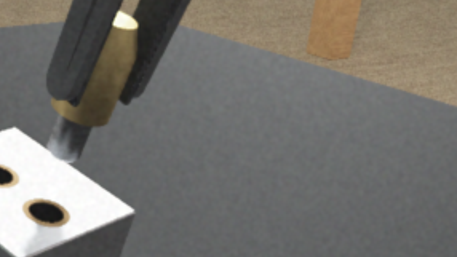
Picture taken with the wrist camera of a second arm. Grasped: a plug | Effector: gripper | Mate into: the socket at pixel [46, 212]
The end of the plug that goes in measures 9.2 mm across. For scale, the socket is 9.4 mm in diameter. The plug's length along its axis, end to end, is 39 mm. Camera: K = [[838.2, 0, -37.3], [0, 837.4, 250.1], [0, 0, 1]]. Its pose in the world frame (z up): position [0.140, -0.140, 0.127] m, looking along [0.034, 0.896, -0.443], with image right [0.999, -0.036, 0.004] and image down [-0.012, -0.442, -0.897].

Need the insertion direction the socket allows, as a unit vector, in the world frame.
[-0.16, 0.19, -0.97]
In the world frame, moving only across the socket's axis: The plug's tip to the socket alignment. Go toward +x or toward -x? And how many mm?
-x, 4.1 mm
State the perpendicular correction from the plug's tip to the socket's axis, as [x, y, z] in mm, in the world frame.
[-4.1, -15.5, -2.4]
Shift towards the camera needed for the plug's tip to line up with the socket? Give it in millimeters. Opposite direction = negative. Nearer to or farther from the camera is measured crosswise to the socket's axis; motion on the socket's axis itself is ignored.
+16.2
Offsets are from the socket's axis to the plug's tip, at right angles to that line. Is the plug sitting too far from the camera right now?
Yes
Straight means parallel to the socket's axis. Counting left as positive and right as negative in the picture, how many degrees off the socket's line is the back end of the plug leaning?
-5.7°
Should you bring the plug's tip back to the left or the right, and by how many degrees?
The right, 5.7°
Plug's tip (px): [61, 155]
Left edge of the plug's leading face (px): [50, 151]
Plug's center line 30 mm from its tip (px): [102, 53]
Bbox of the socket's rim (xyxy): [28, 201, 64, 223]
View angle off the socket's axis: 57.3 degrees
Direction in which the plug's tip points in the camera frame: [-0.27, 0.76, 0.59]
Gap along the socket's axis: 8.2 mm
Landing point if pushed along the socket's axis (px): [54, 181]
